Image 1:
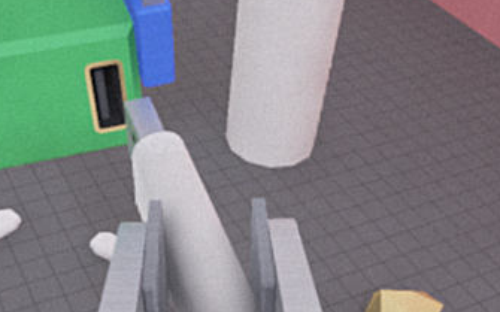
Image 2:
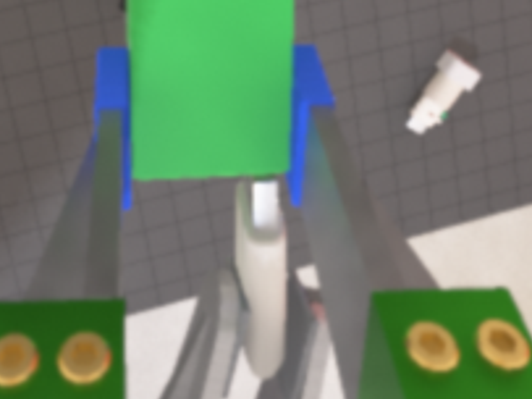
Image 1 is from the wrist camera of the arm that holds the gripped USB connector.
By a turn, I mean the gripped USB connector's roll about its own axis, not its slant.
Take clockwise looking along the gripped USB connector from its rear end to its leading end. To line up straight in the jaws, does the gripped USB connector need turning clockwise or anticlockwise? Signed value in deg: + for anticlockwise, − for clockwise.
2
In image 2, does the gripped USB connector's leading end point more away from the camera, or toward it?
Toward
